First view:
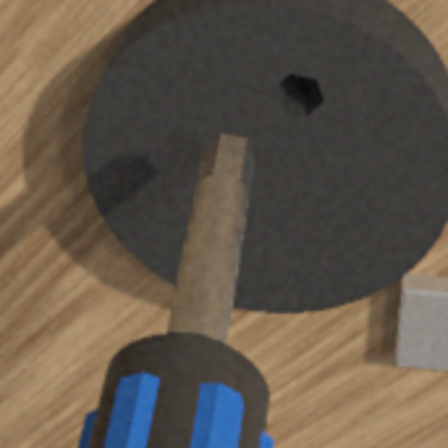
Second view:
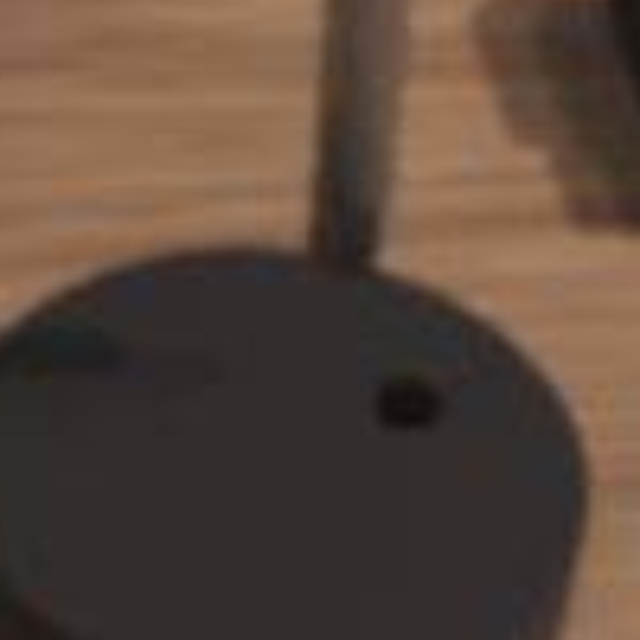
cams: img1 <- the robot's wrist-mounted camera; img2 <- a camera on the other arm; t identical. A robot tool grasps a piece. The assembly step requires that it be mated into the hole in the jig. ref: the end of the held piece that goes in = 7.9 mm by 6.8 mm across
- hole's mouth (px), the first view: [298, 95]
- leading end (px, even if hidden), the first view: [230, 151]
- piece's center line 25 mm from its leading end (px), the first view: [208, 268]
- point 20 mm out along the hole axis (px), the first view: [284, 169]
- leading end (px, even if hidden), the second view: [347, 253]
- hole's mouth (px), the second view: [405, 404]
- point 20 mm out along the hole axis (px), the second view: [427, 254]
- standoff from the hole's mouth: 15.2 mm
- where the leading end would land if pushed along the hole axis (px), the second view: [333, 365]
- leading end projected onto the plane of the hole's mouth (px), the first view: [244, 96]
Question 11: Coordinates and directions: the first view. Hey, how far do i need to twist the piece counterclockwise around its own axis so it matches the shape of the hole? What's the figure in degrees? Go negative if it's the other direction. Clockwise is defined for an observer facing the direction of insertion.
1.1
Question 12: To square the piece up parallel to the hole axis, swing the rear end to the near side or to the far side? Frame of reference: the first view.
near side
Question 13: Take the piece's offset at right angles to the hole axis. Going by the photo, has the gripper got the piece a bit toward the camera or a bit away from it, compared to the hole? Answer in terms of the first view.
A bit away from the camera, 2.2 mm.
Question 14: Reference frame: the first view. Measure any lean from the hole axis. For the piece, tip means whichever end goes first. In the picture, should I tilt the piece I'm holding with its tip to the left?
No
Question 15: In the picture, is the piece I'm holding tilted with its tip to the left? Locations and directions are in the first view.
Yes
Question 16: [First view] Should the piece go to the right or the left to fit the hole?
It should go to the right.
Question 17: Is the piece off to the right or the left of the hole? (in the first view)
It's off to the left.
